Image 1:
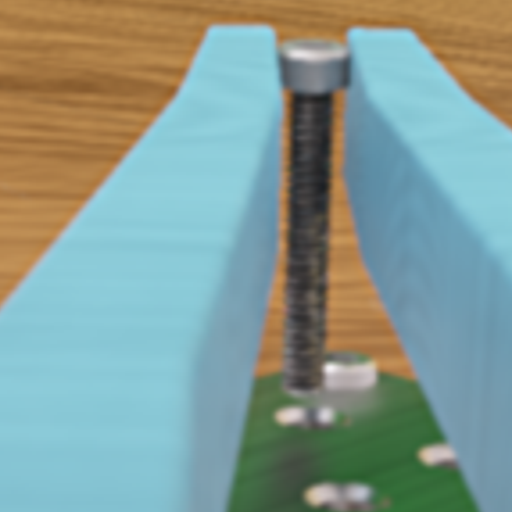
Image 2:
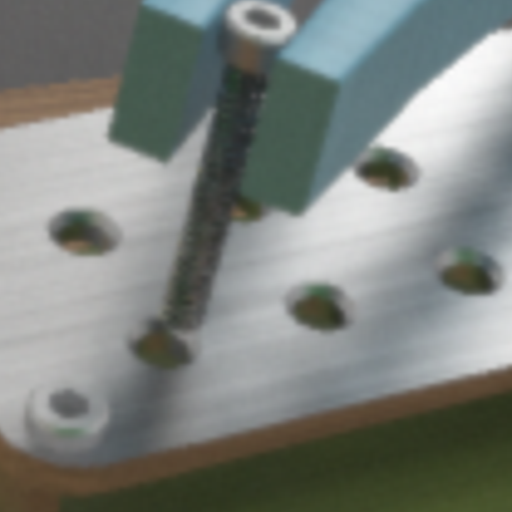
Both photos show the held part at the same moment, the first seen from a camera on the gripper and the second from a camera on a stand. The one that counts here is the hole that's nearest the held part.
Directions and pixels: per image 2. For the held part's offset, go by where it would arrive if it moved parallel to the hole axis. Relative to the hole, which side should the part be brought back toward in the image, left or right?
Left

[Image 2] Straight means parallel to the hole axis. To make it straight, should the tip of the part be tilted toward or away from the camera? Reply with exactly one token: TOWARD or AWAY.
AWAY

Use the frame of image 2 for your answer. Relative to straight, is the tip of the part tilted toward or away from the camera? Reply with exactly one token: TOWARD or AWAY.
TOWARD

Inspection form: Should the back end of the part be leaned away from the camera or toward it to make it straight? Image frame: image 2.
The back end should be leaned 5.4° toward the camera.

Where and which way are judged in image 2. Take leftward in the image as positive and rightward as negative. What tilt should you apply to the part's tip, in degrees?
-3.4°

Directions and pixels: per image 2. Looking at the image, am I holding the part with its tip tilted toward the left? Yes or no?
Yes
